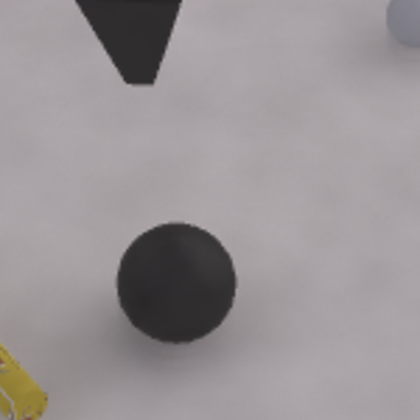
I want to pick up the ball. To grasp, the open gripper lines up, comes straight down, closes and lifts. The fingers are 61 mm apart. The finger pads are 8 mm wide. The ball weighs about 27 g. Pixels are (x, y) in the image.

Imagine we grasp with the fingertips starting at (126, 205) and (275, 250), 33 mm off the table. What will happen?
A finger catches its edge, and pushes it aside.
